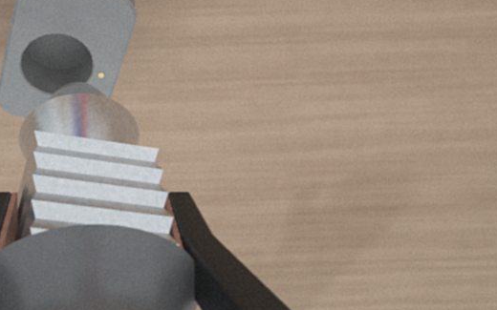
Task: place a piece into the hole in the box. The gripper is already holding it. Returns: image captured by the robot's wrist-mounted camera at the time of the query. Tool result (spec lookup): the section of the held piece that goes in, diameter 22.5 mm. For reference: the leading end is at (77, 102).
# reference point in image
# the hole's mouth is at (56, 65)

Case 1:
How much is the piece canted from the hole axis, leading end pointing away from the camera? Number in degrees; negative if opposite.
-3
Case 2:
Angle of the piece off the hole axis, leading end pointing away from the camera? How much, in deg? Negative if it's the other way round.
-3
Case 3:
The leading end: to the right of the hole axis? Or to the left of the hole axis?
Right
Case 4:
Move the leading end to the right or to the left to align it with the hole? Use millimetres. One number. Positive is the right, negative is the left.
-7.5
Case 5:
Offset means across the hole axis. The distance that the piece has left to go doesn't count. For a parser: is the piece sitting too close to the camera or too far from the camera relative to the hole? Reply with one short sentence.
It is too close to the camera.
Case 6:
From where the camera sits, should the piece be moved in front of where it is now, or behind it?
behind
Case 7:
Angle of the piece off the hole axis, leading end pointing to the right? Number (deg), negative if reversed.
-3
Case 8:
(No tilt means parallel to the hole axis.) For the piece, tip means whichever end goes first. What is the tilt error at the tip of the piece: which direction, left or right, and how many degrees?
Left, 3°
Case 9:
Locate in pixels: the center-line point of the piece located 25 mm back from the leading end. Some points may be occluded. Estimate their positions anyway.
(80, 161)
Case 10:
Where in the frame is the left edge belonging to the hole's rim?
(20, 63)
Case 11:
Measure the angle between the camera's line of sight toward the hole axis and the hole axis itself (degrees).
33
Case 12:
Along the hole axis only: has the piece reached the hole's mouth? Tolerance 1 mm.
No
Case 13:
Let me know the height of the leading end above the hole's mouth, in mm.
25.5
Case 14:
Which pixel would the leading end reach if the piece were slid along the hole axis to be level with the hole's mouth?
(78, 58)
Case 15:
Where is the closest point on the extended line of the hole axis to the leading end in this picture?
(52, 109)
